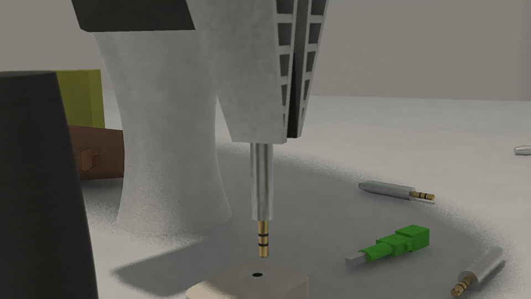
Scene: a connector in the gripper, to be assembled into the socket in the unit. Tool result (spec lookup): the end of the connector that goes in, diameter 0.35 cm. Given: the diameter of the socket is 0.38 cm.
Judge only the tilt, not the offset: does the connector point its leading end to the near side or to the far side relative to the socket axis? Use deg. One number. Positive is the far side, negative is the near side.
-1
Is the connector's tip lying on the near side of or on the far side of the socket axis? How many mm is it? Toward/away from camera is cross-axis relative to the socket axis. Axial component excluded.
1.3 mm to the near side
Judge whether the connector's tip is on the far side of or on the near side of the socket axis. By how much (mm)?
1.3 mm to the near side
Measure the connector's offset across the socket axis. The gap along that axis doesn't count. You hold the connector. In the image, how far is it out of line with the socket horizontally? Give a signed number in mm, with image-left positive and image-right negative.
-2.4 mm
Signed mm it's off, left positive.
-2.4 mm
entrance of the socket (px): (257, 274)
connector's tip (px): (263, 256)
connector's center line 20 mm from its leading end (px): (262, 200)
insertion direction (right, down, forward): [0.03, 0.98, 0.18]
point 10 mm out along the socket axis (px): (256, 247)
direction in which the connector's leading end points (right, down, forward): [0.02, 0.99, 0.17]
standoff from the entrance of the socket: 7.2 mm
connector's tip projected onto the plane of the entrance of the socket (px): (264, 276)
